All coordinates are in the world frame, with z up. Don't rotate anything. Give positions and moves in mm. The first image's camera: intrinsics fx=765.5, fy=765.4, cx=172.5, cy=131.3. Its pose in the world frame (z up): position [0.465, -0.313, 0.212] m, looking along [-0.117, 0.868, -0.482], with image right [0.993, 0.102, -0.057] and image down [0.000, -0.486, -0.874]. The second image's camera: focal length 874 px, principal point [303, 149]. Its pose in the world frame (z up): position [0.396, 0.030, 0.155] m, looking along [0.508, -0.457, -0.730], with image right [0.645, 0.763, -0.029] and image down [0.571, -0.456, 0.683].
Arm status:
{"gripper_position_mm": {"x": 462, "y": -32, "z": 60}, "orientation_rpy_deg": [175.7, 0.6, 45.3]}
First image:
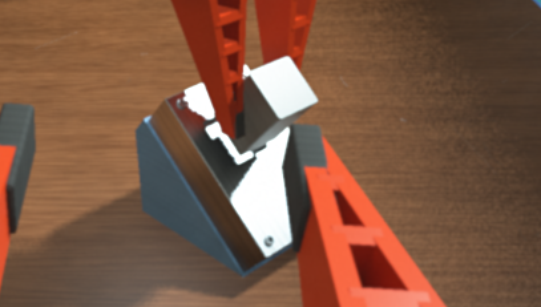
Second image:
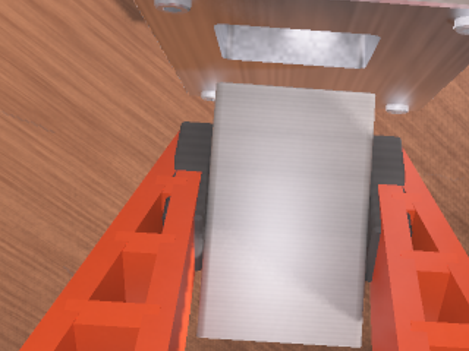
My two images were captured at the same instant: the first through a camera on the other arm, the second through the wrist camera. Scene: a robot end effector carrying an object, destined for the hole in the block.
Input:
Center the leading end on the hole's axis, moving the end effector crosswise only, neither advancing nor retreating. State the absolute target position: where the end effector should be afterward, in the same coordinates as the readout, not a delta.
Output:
{"x": 462, "y": -32, "z": 60}
